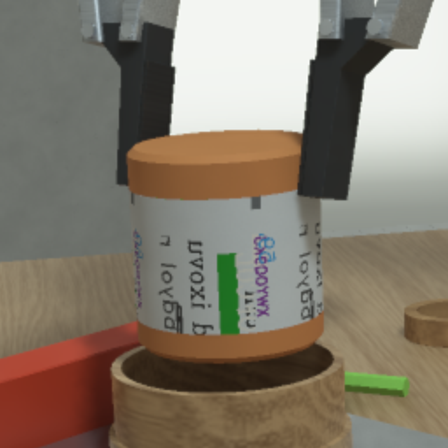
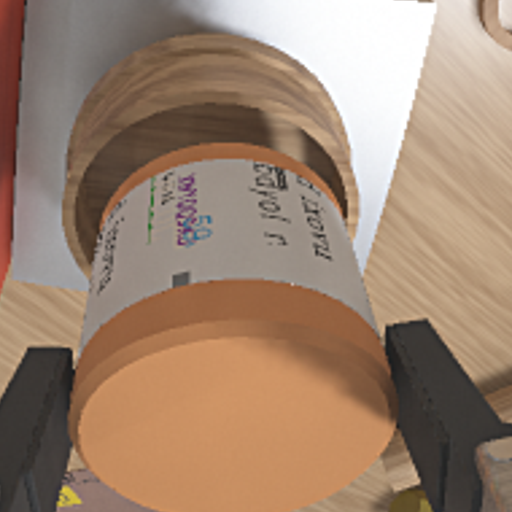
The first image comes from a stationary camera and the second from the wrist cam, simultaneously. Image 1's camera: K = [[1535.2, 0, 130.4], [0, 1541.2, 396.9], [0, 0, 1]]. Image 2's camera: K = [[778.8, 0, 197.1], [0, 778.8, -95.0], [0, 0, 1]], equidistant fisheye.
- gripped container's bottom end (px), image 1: [230, 339]
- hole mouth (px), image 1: [226, 361]
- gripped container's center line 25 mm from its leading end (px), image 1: [227, 259]
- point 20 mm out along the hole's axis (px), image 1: [224, 298]
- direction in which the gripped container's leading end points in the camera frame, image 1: [0.06, 0.95, 0.29]
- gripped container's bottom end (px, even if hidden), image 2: [222, 242]
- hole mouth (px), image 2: [211, 223]
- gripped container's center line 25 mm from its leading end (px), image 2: [226, 312]
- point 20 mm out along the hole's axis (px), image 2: [213, 274]
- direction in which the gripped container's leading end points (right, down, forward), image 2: [-0.01, -0.21, 0.98]
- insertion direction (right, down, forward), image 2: [-0.01, -0.21, 0.98]
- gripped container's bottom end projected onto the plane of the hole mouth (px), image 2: [220, 224]
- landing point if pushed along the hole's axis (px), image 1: [231, 362]
